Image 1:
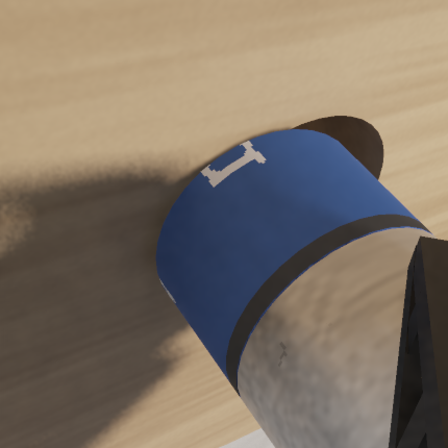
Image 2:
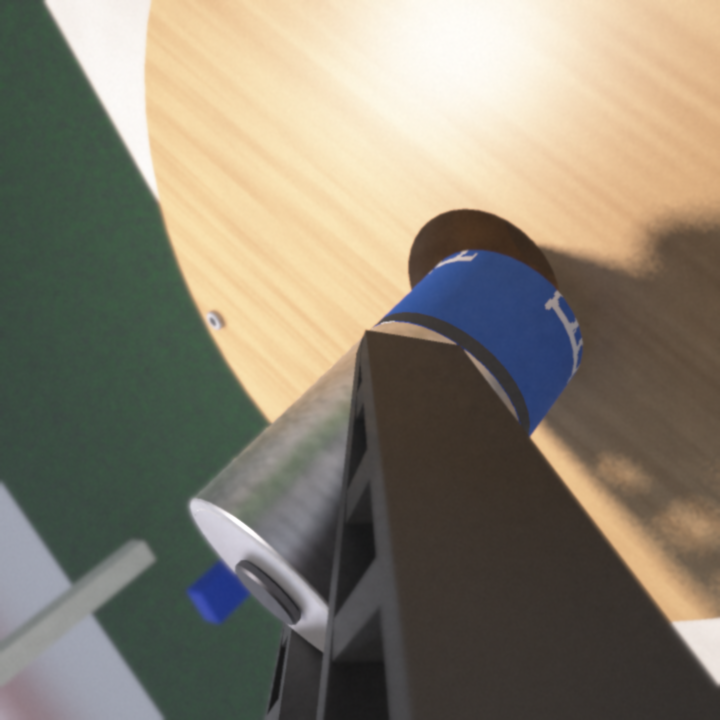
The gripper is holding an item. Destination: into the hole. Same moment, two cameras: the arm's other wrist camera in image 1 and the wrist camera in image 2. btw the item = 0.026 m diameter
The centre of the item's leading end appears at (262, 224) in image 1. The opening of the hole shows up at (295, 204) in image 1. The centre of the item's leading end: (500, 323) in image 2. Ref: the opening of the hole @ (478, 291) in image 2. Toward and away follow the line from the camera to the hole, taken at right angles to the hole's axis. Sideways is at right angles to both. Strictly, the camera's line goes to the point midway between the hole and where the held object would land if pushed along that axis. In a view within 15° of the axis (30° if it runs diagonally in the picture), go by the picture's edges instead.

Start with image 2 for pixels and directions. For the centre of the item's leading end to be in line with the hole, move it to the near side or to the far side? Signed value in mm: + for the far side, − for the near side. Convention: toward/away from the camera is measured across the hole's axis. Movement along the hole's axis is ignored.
0.3
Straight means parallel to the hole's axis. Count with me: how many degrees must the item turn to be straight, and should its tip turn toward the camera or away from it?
7 degrees, away from the camera.
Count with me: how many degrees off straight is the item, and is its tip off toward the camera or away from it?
7 degrees, toward the camera.
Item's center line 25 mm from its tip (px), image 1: (389, 375)
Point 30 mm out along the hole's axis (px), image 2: (355, 396)
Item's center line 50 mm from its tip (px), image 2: (271, 587)
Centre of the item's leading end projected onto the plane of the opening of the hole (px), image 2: (506, 318)
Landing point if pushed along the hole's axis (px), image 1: (254, 214)
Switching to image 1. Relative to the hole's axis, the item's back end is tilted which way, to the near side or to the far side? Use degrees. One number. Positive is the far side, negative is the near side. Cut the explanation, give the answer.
-8
